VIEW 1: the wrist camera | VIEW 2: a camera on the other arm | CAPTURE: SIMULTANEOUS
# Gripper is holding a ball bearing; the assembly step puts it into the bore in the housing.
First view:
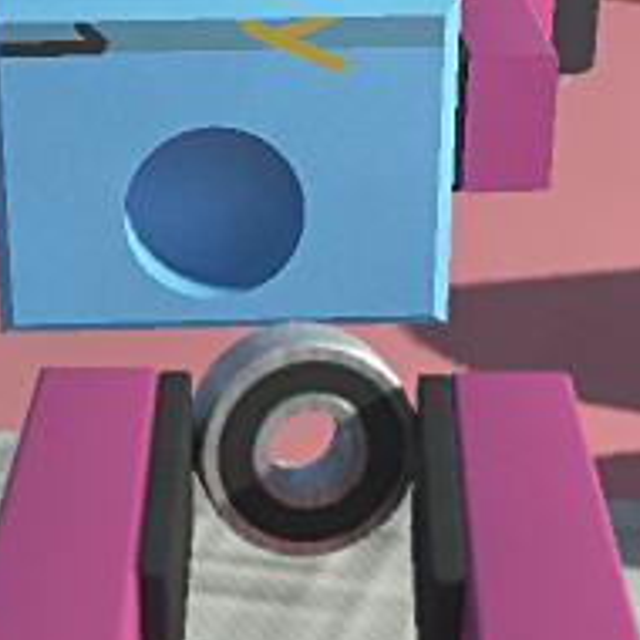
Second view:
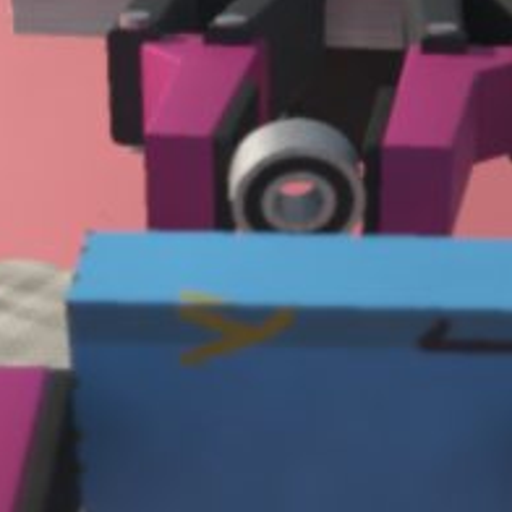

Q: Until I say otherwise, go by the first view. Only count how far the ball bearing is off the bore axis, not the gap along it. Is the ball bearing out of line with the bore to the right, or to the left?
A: right
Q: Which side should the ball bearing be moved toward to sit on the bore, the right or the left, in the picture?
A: left
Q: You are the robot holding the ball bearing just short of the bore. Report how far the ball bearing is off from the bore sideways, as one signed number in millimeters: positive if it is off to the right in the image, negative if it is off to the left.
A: +4.5 mm
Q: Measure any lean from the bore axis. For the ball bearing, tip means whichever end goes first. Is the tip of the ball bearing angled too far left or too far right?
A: Too far left
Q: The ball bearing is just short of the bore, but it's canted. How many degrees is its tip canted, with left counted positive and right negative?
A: +8°
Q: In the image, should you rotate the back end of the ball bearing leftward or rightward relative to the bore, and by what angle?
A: Leftward, 8°
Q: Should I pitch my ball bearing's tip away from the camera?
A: No.
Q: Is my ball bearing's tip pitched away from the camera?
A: Yes.
